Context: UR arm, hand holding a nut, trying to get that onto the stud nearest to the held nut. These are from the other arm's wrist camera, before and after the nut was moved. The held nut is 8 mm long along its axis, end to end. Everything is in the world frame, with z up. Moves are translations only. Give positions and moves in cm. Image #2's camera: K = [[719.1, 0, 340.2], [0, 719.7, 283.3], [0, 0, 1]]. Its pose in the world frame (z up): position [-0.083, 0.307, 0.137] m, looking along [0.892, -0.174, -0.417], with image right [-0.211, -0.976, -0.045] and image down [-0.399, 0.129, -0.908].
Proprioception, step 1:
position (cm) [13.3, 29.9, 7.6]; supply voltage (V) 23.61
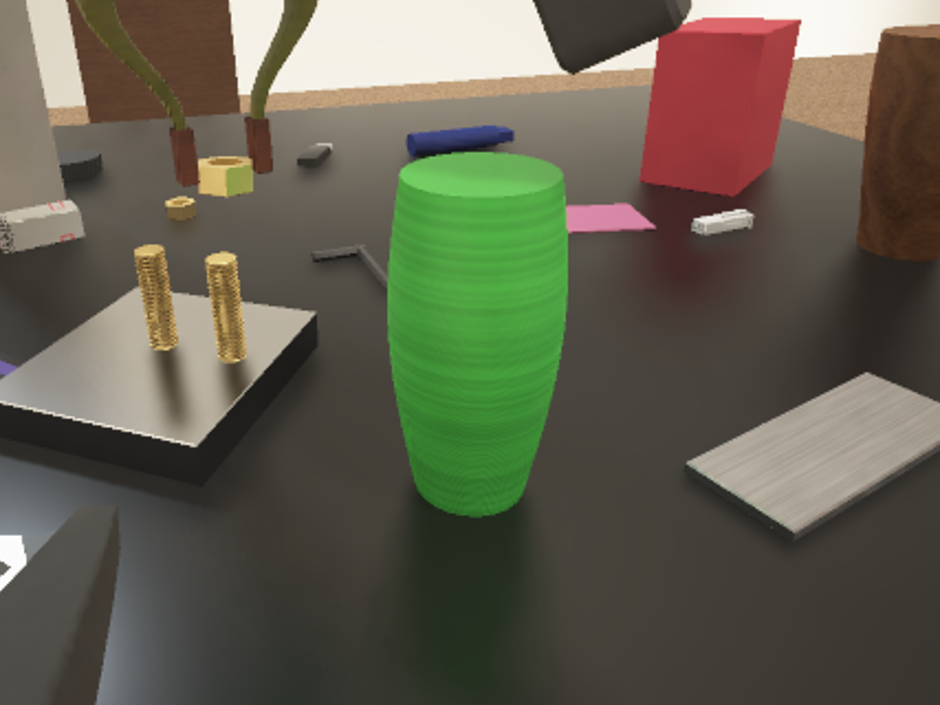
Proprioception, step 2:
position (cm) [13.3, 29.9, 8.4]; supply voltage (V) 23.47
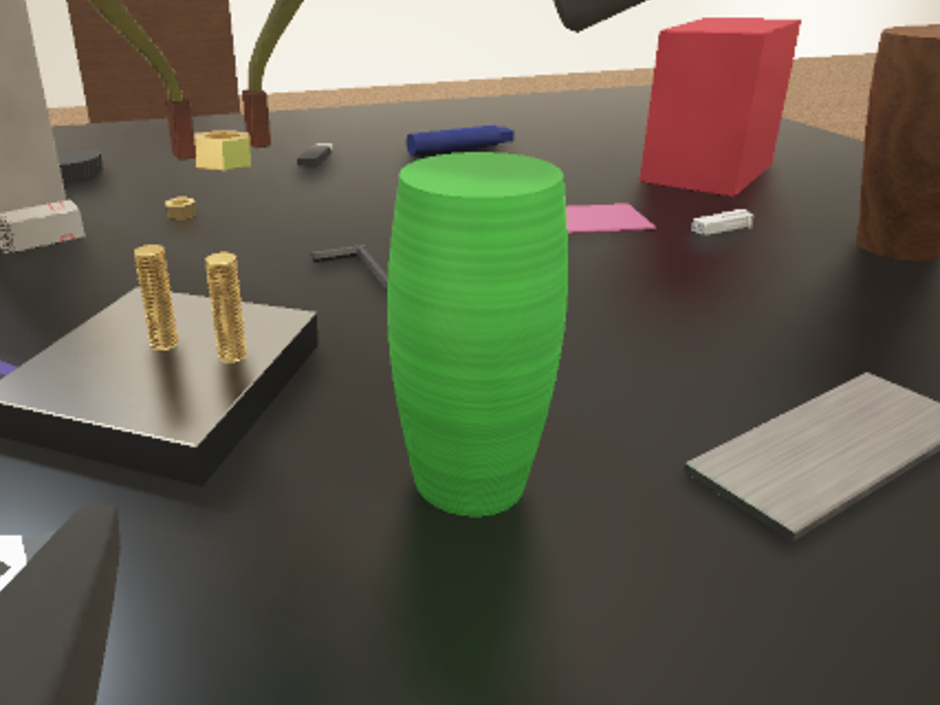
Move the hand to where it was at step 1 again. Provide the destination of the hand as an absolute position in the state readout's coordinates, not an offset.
[13.3, 29.9, 7.6]
